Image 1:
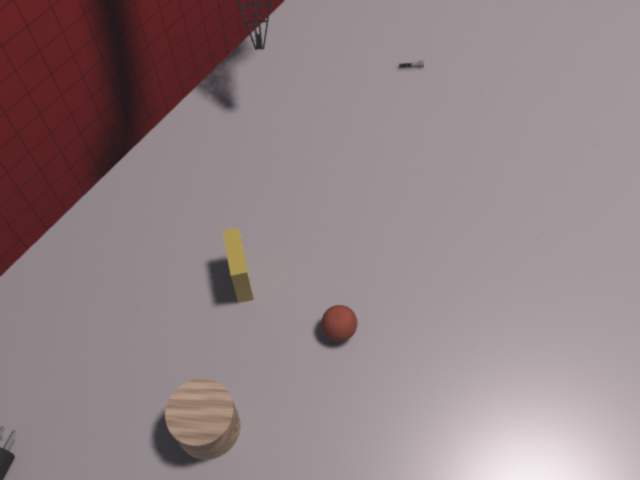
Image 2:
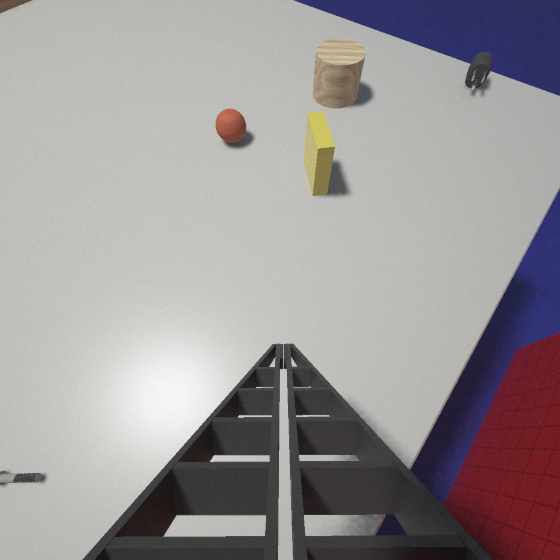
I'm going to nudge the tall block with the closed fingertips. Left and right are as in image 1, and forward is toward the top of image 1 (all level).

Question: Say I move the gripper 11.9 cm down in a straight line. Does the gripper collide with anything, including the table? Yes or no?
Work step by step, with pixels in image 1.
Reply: Path of the gripper's tip: (259, 49) to (268, 117)
Height above the table: 11.4 cm to -0.5 cm
After 11.3 cm, a finger hits the table at (265, 114).
Answer: Yes
